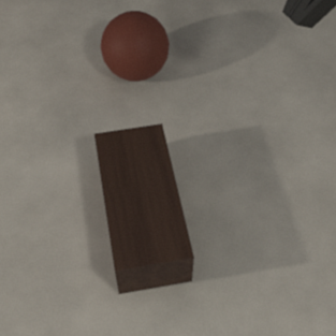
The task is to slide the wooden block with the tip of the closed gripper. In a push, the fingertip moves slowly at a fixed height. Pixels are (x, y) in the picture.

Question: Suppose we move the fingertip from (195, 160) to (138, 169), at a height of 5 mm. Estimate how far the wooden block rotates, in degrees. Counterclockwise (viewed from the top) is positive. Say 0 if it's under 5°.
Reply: 22
